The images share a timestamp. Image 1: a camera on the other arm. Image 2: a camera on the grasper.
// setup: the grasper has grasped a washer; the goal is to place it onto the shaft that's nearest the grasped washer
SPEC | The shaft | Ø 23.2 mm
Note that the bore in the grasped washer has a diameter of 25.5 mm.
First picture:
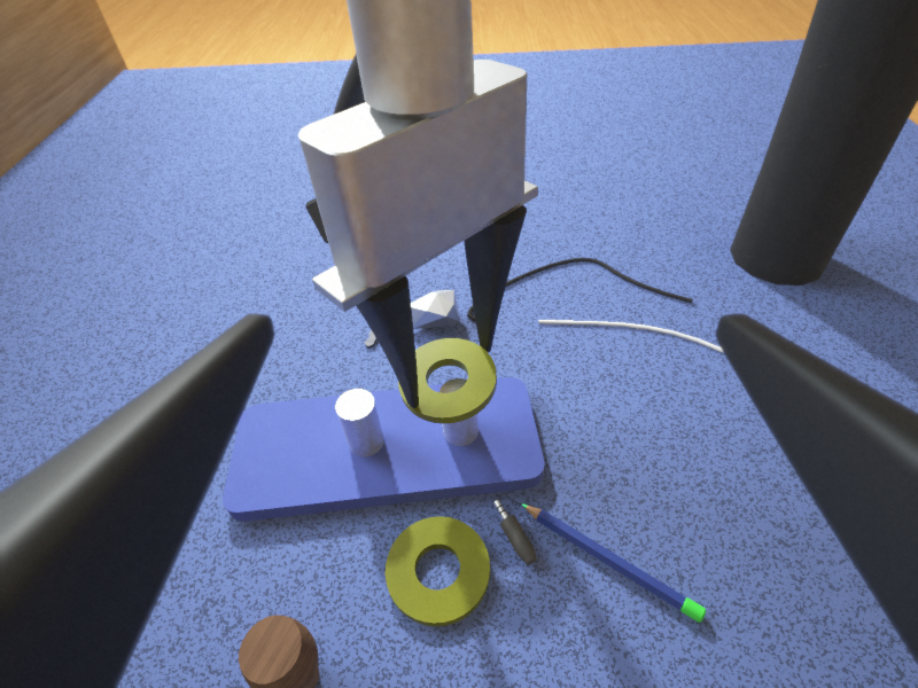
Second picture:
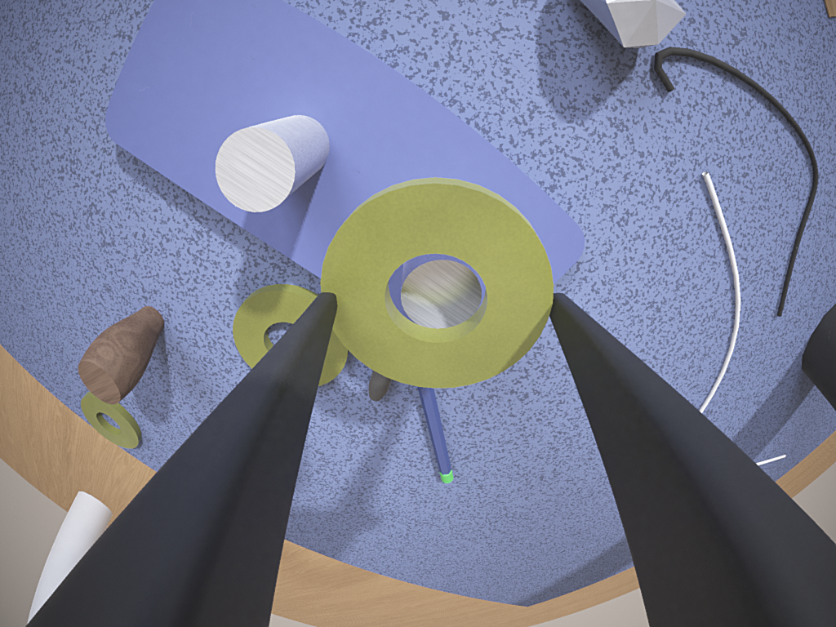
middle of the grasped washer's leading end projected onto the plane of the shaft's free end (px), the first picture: (448, 388)
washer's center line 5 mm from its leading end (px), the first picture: (447, 377)
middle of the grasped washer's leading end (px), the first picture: (448, 382)
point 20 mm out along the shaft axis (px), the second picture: (445, 338)

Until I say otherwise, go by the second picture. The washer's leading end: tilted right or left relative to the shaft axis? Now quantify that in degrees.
4 degrees right

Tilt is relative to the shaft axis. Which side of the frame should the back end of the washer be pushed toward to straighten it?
Right
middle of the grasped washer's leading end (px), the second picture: (436, 288)
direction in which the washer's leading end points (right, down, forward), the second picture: [0.08, -0.53, 0.84]
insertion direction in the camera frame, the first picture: [0.04, 0.68, 0.73]
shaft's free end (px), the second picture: (441, 296)
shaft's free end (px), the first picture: (458, 393)

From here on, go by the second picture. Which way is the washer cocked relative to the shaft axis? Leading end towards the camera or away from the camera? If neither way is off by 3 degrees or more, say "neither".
neither

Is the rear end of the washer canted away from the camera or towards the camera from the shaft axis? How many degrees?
1 degree towards
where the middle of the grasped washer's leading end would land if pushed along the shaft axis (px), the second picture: (436, 276)
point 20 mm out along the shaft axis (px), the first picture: (456, 371)
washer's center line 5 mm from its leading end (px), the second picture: (436, 297)

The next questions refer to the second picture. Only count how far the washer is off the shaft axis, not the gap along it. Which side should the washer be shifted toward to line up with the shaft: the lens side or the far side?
the far side

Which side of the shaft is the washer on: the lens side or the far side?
the lens side
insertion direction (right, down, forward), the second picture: [0.00, -0.54, 0.84]
